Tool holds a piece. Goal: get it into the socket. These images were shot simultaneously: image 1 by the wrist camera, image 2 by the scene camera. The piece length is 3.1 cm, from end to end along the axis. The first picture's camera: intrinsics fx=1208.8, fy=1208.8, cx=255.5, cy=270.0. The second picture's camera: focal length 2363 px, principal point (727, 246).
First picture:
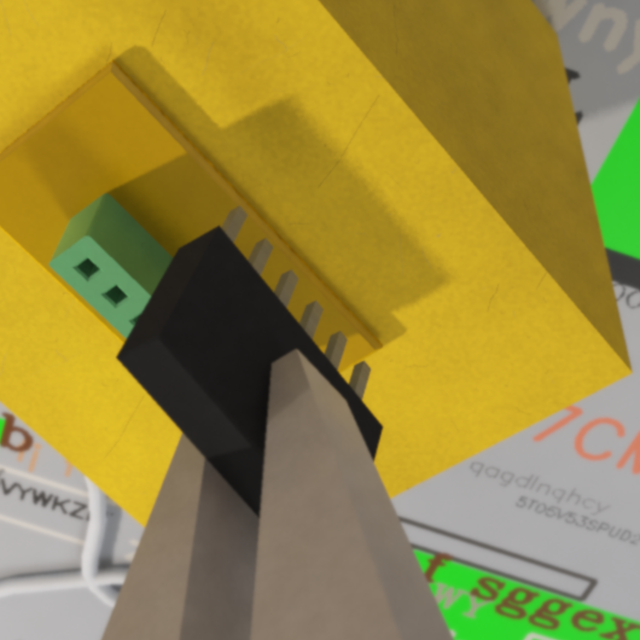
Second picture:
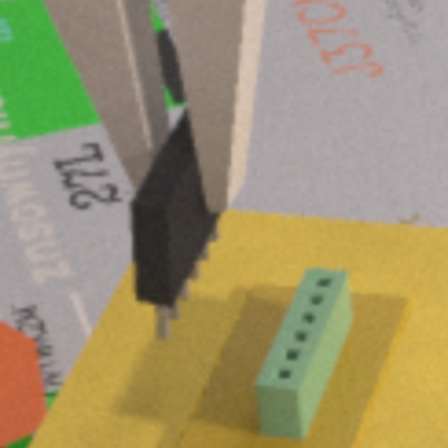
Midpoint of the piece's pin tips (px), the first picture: (302, 292)
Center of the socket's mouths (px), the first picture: (157, 335)
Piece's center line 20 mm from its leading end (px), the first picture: (261, 394)
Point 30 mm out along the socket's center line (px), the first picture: (105, 500)
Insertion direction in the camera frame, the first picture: [0.12, -0.55, 0.83]
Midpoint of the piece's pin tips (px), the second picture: (188, 287)
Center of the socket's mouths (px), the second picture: (303, 326)
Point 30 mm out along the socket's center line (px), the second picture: (288, 175)
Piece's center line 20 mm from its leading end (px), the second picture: (185, 196)
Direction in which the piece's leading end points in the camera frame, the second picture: [-0.12, 0.75, 0.65]
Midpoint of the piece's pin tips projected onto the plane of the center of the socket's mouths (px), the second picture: (190, 298)
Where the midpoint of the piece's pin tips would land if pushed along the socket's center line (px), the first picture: (304, 281)
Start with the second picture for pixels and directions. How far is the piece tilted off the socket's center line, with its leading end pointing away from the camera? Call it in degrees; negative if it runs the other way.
7
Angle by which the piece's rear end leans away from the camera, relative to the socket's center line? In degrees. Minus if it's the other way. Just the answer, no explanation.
-7
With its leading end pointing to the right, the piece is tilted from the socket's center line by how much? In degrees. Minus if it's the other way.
-4
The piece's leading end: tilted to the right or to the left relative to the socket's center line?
Left
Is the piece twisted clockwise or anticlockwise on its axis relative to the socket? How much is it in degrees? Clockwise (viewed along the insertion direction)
3 degrees clockwise
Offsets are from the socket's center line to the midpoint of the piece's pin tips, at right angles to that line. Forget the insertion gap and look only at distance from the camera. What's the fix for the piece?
Move it toward the camera.
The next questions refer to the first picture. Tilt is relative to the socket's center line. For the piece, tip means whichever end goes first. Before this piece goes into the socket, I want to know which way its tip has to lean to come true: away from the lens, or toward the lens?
Away from the lens
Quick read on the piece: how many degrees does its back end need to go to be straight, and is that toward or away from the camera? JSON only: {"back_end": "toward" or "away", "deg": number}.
{"back_end": "toward", "deg": 2}
